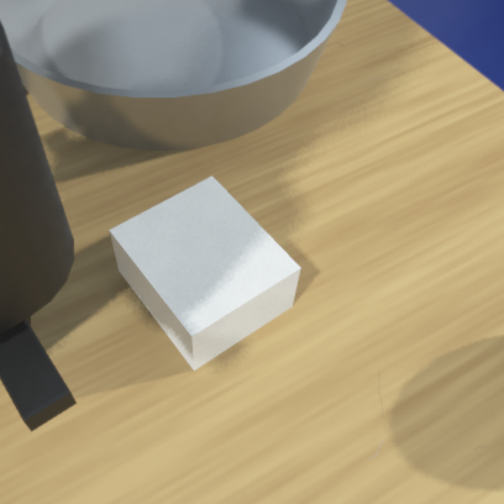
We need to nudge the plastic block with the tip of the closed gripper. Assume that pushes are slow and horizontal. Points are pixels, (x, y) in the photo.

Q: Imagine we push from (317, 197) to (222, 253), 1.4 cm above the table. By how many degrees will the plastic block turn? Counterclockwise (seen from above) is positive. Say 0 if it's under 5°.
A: 0

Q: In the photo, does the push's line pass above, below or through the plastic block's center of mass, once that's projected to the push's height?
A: Through it

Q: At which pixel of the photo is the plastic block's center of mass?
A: (203, 269)

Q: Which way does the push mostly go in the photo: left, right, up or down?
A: left
